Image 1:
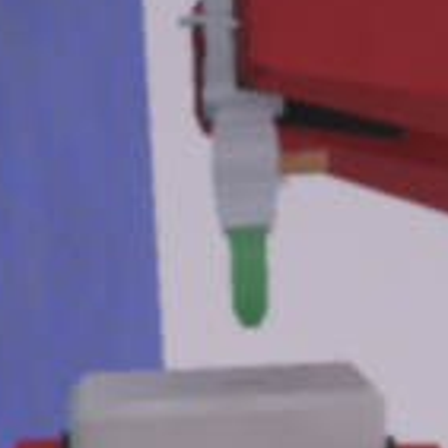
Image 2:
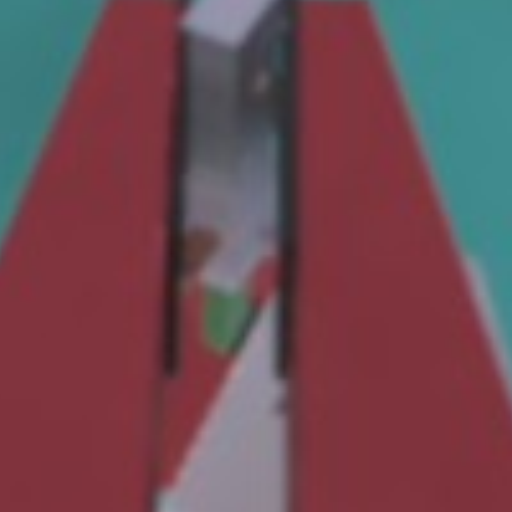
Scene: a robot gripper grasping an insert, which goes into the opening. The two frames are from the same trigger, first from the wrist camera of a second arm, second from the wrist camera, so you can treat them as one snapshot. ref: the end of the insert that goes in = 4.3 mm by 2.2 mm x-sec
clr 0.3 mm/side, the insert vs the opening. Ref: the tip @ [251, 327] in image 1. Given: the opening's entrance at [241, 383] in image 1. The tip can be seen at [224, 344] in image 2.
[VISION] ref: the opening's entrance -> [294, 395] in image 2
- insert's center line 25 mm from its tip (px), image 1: [243, 105]
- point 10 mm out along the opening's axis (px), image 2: [261, 317]
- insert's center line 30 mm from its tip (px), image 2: [232, 101]
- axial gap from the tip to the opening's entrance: 7 mm
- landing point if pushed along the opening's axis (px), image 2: [249, 399]
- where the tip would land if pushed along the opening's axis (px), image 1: [252, 390]
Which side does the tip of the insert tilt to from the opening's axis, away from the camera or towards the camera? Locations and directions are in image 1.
towards
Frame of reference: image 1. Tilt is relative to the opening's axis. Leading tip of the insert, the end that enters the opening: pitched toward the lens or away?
Toward the lens
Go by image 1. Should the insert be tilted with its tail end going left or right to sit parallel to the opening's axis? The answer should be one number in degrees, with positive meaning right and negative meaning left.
1
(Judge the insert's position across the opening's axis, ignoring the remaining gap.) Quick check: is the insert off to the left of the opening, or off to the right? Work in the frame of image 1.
It's off to the right.
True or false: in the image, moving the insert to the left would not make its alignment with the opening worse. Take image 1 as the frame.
True
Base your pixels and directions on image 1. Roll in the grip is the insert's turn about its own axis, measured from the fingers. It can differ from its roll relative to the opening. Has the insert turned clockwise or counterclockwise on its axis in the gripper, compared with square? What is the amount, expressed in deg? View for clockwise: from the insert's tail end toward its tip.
Unclear from this view: somewhere between 46° clockwise and 16° clockwise. I'd look again from closer, or from another side.
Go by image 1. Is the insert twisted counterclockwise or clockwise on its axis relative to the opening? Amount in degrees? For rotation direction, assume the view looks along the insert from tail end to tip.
Can't tell exactly from this view: somewhere between 23° clockwise and 7° counterclockwise. A closer look or another angle would help.
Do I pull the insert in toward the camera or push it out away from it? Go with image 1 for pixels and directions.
Push it out away from the camera, 4 mm.
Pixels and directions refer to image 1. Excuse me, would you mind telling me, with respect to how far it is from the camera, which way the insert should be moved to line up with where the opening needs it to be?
Farther from the camera
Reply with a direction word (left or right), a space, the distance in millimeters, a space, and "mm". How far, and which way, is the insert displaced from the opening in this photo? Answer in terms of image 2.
left 4 mm
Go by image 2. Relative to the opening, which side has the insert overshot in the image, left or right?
Left
